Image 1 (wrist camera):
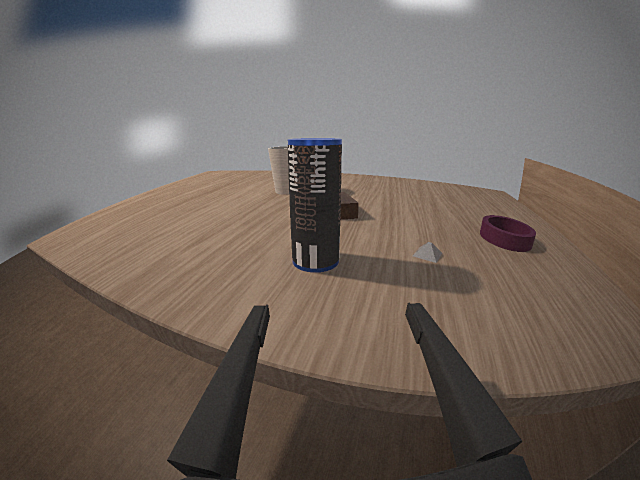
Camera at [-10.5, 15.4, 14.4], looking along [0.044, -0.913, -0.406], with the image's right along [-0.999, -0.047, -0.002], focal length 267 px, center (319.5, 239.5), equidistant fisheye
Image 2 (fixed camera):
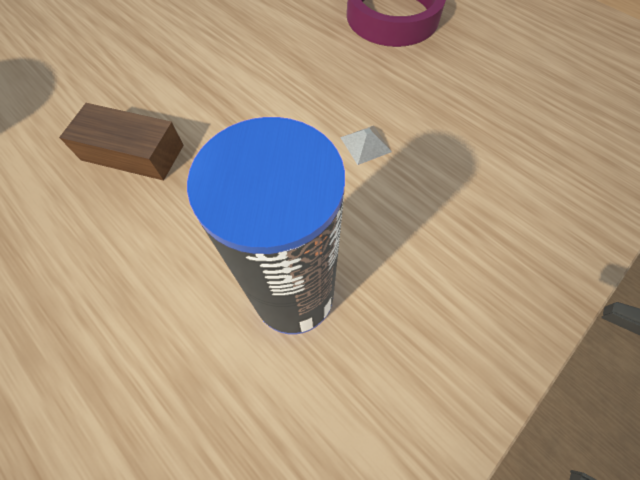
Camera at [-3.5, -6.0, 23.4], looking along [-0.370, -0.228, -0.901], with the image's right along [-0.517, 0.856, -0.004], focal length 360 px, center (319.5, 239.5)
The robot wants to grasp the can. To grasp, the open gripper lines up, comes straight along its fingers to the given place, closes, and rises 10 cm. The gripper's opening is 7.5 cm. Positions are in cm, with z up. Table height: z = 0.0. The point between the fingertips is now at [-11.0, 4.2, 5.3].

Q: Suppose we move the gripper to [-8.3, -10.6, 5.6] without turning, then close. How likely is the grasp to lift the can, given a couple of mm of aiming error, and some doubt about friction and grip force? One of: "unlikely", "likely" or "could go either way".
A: could go either way

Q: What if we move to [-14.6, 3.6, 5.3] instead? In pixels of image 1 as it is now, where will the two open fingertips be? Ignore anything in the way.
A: [336, 305] and [459, 299]

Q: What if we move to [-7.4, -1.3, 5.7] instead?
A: [236, 256] and [339, 256]
